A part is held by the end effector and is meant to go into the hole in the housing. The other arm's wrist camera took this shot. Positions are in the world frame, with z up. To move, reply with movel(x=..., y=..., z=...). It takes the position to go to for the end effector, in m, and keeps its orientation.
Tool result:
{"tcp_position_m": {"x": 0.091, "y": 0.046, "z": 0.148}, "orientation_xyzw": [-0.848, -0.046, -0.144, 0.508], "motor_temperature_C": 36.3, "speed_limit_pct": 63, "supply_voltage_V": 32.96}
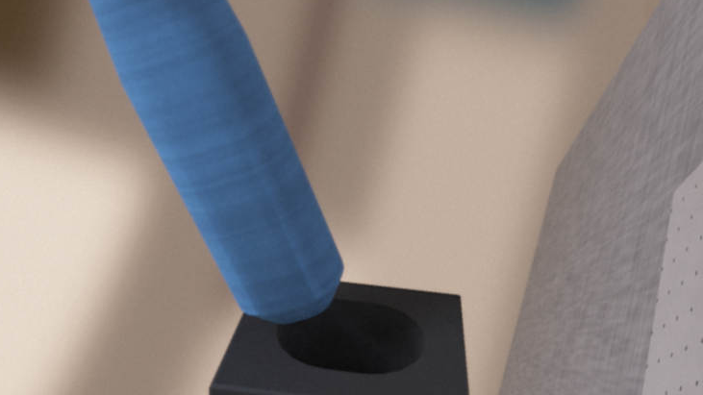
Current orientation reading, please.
[-0.848, -0.046, -0.144, 0.508]
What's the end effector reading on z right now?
0.148
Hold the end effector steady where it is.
movel(x=0.091, y=0.046, z=0.148)
